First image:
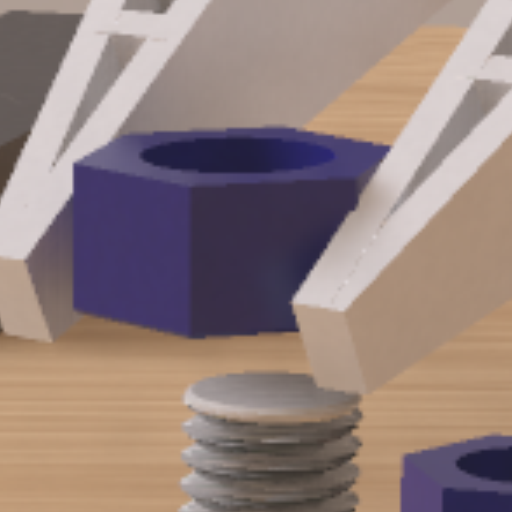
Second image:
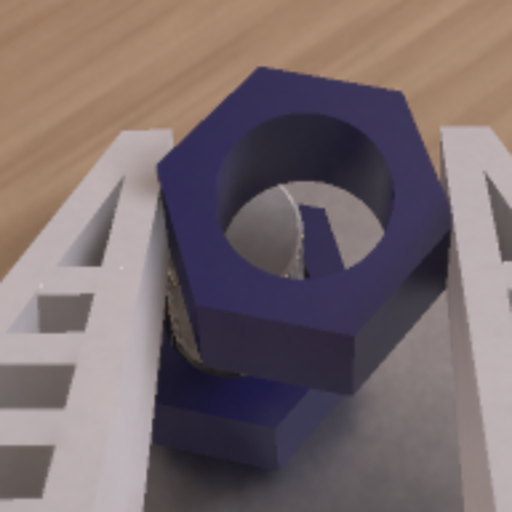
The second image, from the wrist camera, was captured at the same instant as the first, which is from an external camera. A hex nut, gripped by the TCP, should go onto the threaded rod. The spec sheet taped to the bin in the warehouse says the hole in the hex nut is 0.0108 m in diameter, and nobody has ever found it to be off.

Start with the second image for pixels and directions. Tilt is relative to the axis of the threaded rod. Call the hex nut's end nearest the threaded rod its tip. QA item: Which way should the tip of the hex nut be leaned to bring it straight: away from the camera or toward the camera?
The tip should be leaned 2° away from the camera.
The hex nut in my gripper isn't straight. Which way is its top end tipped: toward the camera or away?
Away from the camera.
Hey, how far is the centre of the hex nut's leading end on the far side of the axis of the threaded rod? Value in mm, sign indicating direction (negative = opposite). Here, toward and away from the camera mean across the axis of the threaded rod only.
-4.1
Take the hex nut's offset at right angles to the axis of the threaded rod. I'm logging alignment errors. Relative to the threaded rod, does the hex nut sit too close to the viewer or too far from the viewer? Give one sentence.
It sits too close to the viewer.
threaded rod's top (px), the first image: (273, 390)
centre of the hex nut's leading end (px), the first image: (236, 303)
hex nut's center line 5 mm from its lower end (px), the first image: (237, 216)
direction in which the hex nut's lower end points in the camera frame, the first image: [-0.02, 0.99, 0.12]
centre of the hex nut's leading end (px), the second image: (304, 259)
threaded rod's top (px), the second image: (230, 231)
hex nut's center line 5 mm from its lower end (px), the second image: (304, 221)
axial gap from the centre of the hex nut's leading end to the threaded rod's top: 3.6 mm
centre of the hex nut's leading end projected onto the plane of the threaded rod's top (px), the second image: (305, 283)
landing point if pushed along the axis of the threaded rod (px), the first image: (234, 366)
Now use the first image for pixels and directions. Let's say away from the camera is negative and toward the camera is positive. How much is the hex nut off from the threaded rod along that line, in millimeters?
-5.8 mm
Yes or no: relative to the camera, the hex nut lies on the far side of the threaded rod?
Yes
